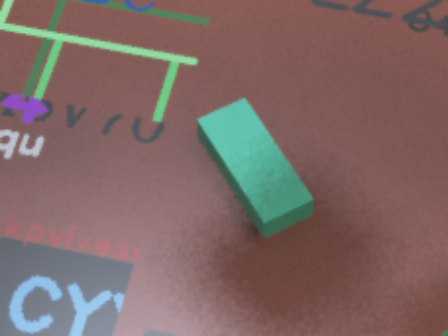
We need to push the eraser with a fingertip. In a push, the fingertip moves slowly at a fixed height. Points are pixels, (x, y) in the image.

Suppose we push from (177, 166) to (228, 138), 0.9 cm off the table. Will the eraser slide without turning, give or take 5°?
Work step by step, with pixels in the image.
In the image, it goes mostly right.
The center of mass is at (254, 166).
The push's line passes above the center of mass.
Pushing right, above the center of mass, turns it clockwise.
Answer: No
